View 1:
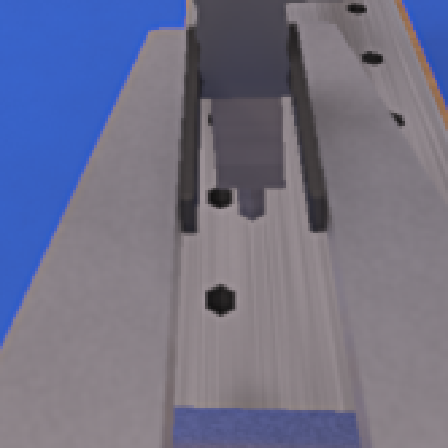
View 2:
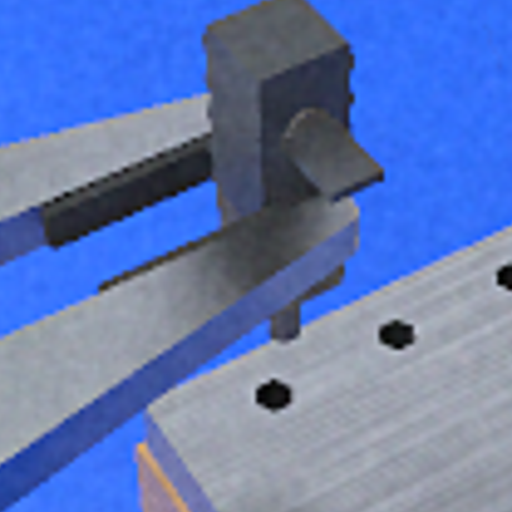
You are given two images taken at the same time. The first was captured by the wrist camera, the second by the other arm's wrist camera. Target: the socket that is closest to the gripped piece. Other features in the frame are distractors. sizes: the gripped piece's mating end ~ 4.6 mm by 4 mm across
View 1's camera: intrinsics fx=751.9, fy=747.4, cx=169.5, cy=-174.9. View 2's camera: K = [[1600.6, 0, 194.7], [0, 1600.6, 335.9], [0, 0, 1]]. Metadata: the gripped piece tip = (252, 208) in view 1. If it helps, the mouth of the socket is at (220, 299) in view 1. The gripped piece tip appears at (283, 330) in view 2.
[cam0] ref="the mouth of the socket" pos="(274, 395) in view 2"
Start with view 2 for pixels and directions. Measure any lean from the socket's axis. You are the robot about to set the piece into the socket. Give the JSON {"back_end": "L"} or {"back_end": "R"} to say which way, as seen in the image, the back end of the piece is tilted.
{"back_end": "L"}
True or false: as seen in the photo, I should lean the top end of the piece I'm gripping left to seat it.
False
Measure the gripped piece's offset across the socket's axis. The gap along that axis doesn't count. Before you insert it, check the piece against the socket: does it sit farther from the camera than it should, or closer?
Closer
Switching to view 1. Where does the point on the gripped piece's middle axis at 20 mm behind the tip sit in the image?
(246, 99)
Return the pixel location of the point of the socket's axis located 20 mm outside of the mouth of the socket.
(217, 203)
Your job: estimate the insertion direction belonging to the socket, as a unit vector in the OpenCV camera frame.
[0.05, 0.94, 0.33]
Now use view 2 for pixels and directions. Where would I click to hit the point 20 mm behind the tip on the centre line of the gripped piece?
(281, 220)
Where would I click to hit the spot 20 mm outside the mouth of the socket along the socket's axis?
(275, 303)
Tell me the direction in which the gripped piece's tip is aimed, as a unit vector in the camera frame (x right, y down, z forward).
[0.06, 0.64, 0.77]
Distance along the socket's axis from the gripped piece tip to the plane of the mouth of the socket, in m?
0.0212 m
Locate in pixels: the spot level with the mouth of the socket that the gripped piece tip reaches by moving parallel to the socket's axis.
(281, 427)
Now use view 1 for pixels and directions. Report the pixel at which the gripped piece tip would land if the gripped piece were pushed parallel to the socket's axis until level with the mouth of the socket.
(253, 312)
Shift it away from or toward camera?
Away
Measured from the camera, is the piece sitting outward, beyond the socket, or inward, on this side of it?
Inward
